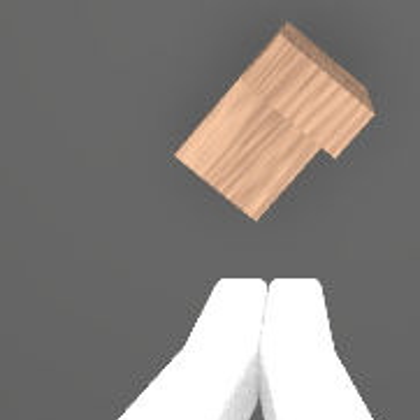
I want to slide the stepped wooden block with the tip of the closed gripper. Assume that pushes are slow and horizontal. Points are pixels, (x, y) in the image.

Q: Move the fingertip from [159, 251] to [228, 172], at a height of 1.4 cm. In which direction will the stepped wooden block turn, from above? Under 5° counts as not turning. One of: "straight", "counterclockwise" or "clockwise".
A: straight
